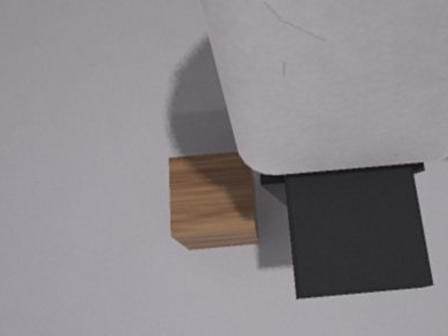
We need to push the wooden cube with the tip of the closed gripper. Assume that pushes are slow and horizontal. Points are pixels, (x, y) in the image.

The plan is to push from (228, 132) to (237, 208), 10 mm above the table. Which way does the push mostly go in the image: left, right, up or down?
down

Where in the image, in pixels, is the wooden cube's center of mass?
(217, 203)

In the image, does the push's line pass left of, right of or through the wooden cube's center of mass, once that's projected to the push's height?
Right of it

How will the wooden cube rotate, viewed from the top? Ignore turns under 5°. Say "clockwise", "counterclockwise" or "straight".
clockwise
